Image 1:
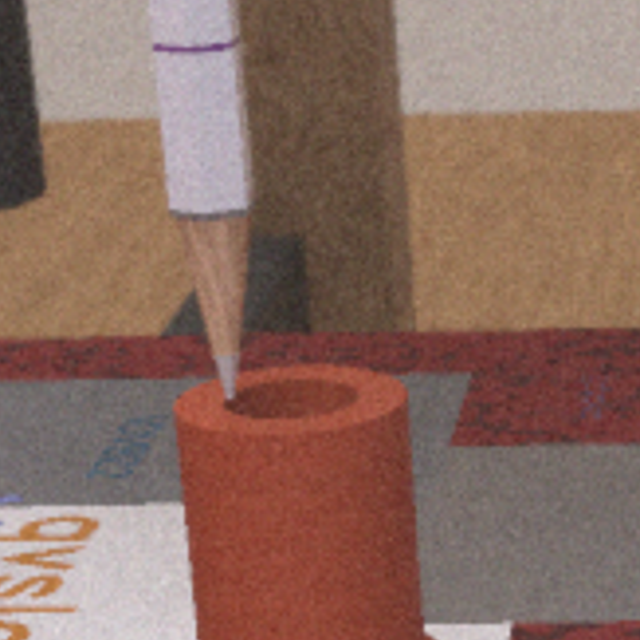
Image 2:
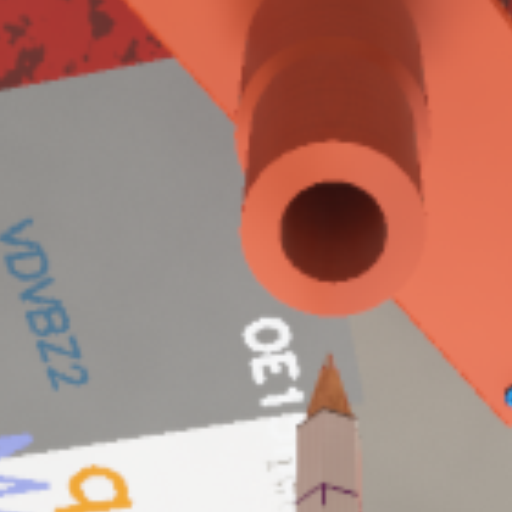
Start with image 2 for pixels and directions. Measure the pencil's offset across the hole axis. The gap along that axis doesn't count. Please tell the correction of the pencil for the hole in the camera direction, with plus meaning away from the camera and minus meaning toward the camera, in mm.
-13.9 mm
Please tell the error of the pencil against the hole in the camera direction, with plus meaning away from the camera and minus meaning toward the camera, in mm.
+13.9 mm
